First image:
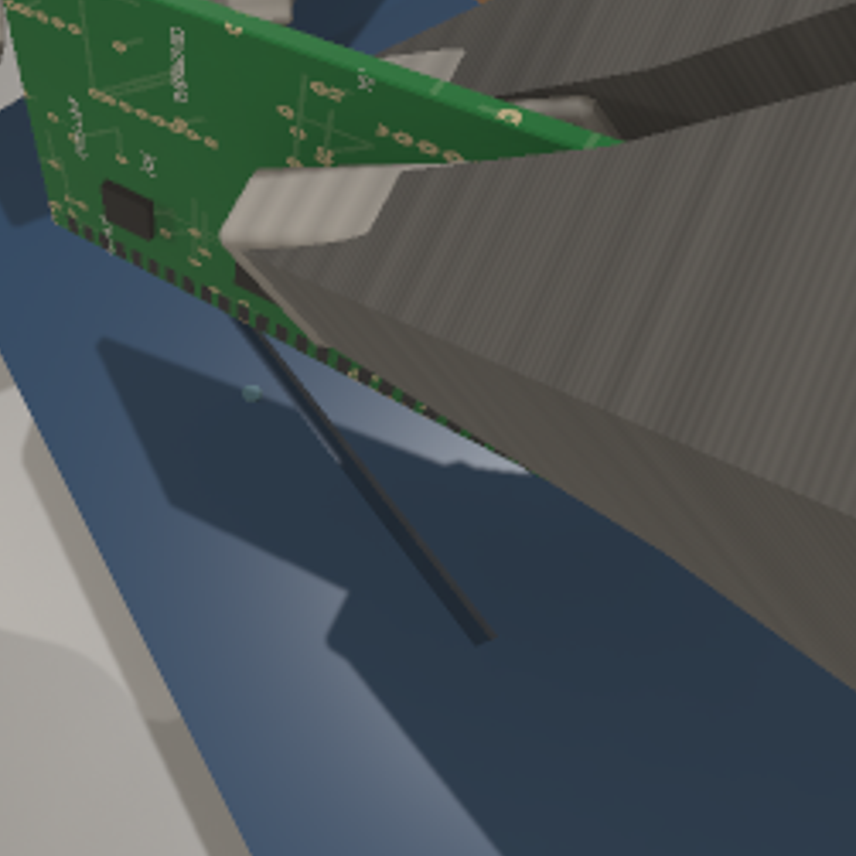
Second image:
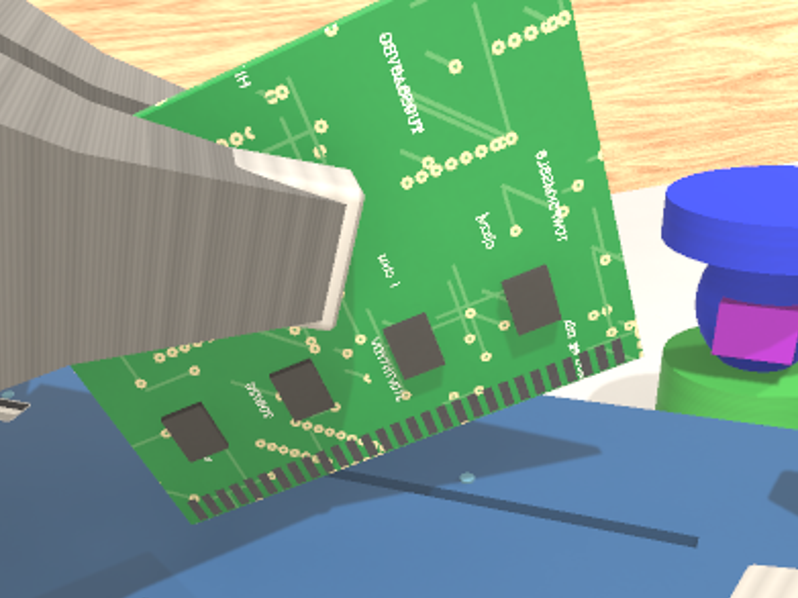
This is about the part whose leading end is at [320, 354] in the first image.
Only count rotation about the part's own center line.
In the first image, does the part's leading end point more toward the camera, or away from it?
away
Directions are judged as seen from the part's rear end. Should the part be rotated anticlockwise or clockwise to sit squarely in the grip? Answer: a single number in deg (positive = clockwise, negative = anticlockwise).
-6
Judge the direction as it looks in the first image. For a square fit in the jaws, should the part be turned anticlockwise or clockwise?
anticlockwise
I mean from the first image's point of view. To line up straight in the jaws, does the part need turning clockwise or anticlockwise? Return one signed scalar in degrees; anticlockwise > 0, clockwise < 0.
6
